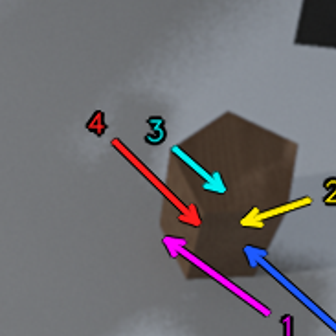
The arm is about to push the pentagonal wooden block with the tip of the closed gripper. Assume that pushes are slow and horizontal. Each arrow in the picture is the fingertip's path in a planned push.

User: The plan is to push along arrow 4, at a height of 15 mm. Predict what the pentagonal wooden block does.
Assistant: It slides, and turns counterclockwise by about 40° (seen from above).
